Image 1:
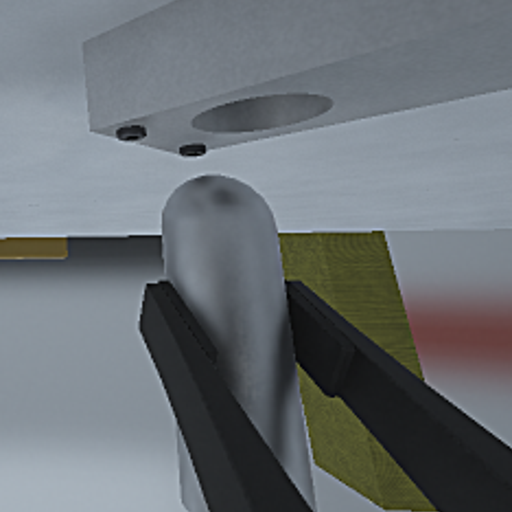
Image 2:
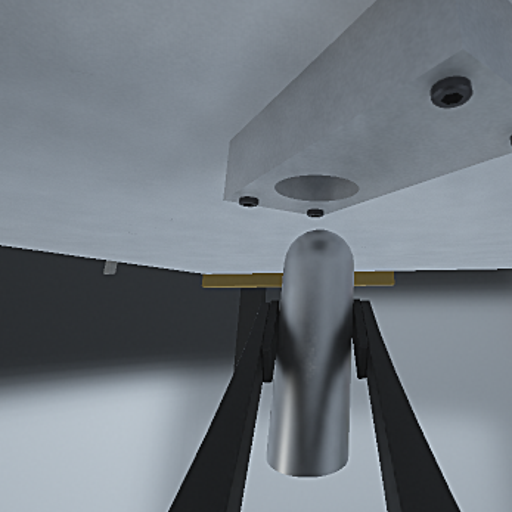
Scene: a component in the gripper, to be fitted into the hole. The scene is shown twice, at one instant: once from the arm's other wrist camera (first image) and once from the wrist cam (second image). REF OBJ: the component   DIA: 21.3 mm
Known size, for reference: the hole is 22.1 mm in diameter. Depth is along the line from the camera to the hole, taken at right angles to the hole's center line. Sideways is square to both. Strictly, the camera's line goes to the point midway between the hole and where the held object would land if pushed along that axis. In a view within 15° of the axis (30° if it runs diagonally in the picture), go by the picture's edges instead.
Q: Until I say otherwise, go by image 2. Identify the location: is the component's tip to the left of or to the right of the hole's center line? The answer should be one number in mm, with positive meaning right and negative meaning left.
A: 1.4
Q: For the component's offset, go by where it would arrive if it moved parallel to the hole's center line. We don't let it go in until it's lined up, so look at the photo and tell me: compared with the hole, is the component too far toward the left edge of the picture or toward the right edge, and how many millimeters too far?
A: Toward the right edge, 1.4 mm
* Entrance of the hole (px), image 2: [317, 189]
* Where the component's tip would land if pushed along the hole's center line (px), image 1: [205, 145]
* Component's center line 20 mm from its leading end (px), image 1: [221, 276]
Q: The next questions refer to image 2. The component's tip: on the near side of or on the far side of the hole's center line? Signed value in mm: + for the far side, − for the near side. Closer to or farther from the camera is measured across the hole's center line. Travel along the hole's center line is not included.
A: 20.5
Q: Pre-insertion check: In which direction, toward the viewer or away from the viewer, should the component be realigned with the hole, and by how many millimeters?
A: Toward the viewer, 20.5 mm
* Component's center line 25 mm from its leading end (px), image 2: [316, 316]
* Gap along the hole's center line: 6.8 mm
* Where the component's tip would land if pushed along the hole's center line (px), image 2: [321, 209]
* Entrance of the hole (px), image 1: [258, 115]
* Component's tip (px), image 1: [211, 176]
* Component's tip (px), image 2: [321, 230]
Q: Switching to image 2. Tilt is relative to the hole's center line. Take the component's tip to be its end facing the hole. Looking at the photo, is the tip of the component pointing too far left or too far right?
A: It's pointing too far right.
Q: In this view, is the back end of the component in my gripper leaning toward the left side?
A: Yes
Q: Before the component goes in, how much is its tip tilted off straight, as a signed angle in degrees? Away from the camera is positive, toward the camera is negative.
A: -2°
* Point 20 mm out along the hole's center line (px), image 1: [282, 232]
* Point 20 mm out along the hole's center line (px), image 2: [315, 268]
